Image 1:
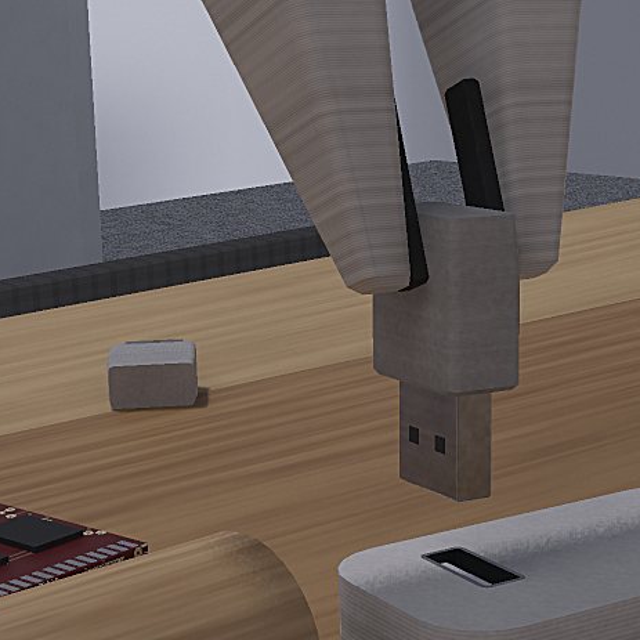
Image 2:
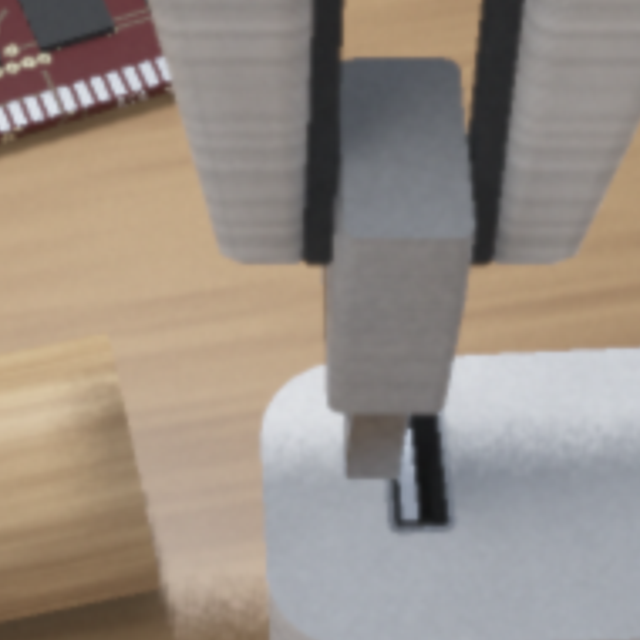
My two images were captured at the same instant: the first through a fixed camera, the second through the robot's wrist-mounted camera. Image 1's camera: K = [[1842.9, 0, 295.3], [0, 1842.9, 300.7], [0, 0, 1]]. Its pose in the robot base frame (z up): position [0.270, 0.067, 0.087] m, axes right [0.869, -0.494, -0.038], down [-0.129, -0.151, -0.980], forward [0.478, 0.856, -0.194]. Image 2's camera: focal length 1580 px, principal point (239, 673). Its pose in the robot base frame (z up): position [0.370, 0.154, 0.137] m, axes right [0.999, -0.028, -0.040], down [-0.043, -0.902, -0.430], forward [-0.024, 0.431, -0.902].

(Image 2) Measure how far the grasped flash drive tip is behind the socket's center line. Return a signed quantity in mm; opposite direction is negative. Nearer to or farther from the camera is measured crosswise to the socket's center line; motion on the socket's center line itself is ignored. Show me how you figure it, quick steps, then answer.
Image 2: lower end at (369, 421), socket at (417, 468)
Image 1: lower end at (444, 488), socket at (471, 566)
Let g be the gap along the axis, d the offset away from image 2's camera, and s the offset to the right in image 2
s ≈ -4.4 mm
In image 2 it looks 3.5 mm out along the axis: 0.55 g + 0.84 d + 0.02 s = 3.5
In image 1 it looks 8.6 mm out along the axis: 0.94 g + 0.3 d + 0.15 s = 8.6
Solving: g = 10.7 mm, d = -2.8 mm
Answer: -2.8

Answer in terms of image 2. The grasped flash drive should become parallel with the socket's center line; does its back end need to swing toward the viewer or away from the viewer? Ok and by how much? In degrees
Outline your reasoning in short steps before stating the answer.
If it were straight, the grasped flash drive would be seen about 35° from end-on
It's seen about 36° from end-on
Its back end leans 36 - 35 = 1° away from the viewer, so its lower end points toward the viewer
Answer: Toward, 1°

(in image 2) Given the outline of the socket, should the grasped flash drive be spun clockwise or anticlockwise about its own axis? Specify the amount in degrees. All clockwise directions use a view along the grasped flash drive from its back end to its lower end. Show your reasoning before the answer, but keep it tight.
Across its lower end, its midline runs from (342, 421) to (396, 421)
Matched to the socket, that would run from (342, 421) to (396, 420)
So it's rolled about 2° clockwise
Answer: Anticlockwise, 2°

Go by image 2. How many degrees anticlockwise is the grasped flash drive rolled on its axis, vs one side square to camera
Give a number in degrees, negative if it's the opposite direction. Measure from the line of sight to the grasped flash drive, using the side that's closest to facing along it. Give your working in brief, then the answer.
Across its lower end, its midline runs from (342, 421) to (396, 421)
Square to the camera, that would run from (342, 418) to (396, 424)
So it's rolled about 8° anticlockwise
Answer: 8

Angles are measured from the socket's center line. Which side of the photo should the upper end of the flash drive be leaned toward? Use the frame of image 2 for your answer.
The left.

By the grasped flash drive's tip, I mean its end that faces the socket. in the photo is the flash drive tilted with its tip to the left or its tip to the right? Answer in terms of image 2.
left

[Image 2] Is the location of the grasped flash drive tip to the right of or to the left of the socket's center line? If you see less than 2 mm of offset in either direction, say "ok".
Left

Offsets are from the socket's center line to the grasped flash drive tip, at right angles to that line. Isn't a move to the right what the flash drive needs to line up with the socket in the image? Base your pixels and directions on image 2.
Yes
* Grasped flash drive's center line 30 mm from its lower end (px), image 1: (443, 215)
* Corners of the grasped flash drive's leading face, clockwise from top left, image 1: (398, 479), (432, 473), (492, 497), (457, 503)
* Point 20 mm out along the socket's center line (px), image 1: (468, 394)
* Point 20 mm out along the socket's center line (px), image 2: (432, 329)
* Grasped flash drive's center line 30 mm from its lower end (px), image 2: (403, 152)
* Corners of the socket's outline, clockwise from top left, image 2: (385, 413), (438, 410), (449, 526), (395, 528)
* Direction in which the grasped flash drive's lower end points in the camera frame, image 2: [0.00, 0.45, 0.89]
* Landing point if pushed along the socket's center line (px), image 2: (365, 489)
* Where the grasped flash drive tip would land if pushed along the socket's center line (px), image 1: (446, 580)

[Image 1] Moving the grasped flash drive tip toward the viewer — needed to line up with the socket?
No

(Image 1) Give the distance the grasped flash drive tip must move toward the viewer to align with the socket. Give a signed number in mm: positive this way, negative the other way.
-4.2

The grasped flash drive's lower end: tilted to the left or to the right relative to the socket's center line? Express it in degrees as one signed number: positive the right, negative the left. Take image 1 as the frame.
-1
